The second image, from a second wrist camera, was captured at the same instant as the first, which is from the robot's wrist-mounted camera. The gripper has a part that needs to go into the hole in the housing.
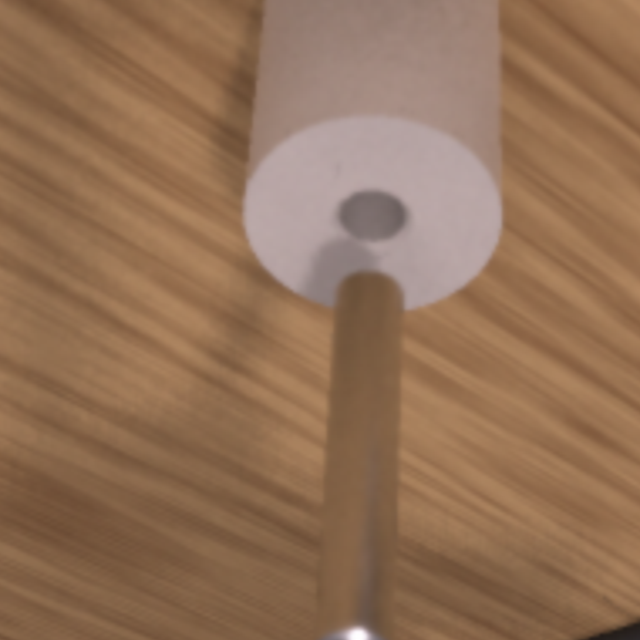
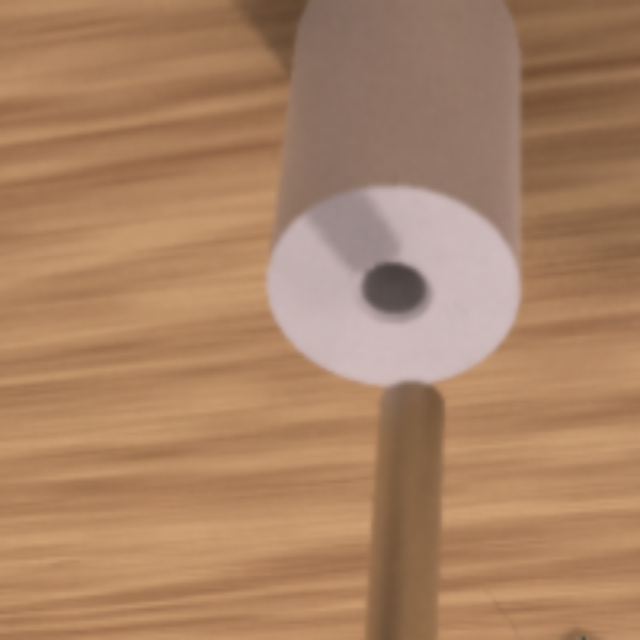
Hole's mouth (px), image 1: (372, 221)
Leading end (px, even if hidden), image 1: (369, 290)
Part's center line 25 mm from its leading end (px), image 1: (357, 569)
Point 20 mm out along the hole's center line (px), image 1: (363, 419)
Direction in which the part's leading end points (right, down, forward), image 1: [0.04, -0.85, 0.52]
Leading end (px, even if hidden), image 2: (412, 399)
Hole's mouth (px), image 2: (393, 293)
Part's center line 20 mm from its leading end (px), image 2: (402, 607)
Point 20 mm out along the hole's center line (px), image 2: (382, 483)
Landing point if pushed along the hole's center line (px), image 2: (416, 310)
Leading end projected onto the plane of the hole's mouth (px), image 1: (373, 196)

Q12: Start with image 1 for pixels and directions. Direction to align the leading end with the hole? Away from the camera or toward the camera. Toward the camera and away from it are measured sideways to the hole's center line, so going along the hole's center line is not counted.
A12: Away

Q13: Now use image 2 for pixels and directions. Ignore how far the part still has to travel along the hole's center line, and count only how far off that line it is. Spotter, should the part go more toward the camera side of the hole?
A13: Yes

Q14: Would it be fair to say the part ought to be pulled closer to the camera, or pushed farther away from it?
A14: pulled
